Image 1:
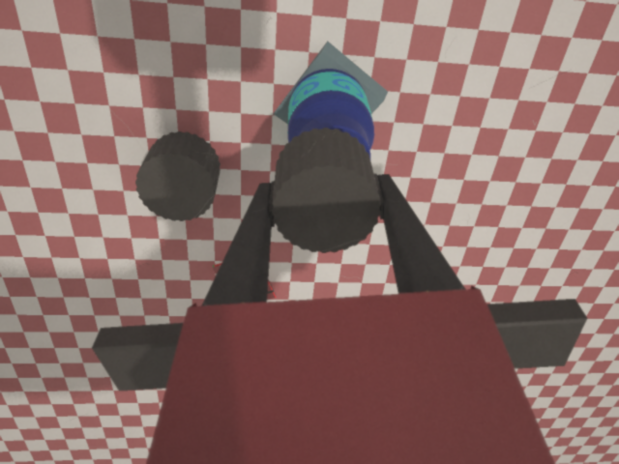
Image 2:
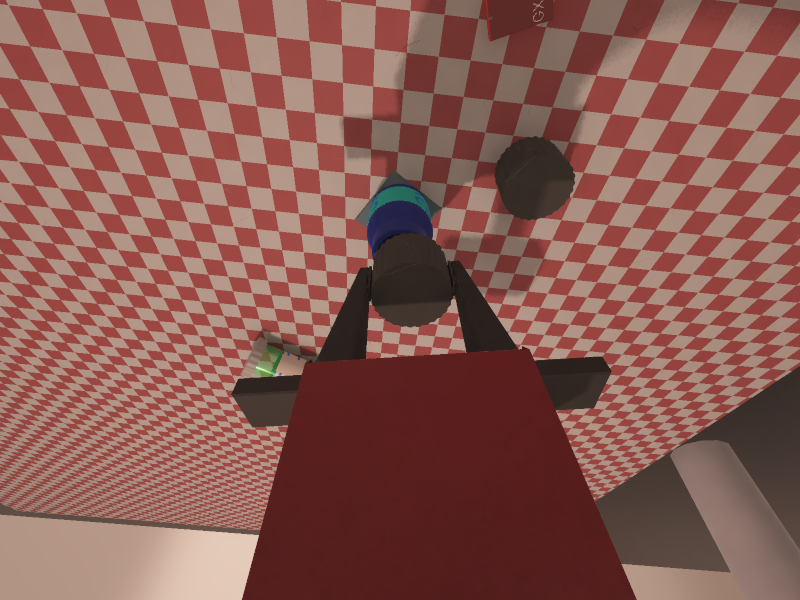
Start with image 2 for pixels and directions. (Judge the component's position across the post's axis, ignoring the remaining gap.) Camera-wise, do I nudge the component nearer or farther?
nearer

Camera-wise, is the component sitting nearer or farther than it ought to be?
farther

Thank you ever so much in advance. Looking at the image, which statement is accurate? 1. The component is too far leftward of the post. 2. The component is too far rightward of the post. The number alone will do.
2
